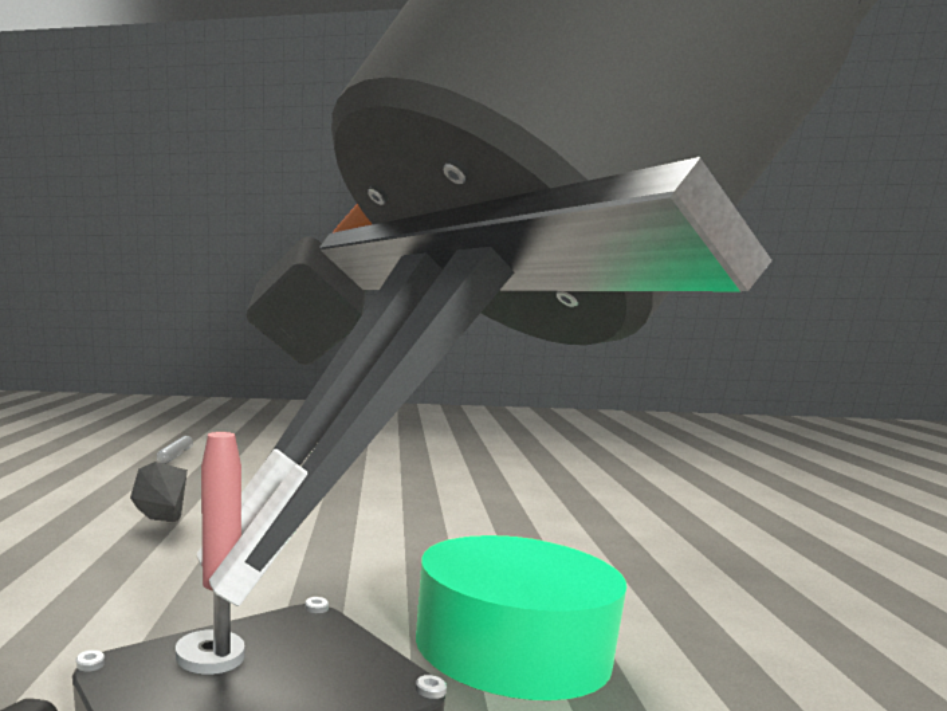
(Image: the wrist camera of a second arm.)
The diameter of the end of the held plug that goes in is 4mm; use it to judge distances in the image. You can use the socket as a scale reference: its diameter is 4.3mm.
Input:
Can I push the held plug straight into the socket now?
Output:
No. Shift the held plug 2.8 mm left and 7.3 mm away from the camera. Then push it straight in.

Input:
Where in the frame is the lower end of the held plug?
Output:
(222, 654)

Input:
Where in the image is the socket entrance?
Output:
(210, 645)

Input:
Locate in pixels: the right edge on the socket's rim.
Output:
(218, 645)

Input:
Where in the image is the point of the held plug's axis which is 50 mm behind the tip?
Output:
(221, 445)

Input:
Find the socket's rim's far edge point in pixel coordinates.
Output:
(210, 641)

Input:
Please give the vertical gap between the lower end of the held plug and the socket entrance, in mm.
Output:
1.7 mm

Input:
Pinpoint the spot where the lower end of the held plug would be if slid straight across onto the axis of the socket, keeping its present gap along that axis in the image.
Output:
(210, 639)

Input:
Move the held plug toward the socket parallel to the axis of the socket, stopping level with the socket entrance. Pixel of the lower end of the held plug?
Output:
(222, 660)
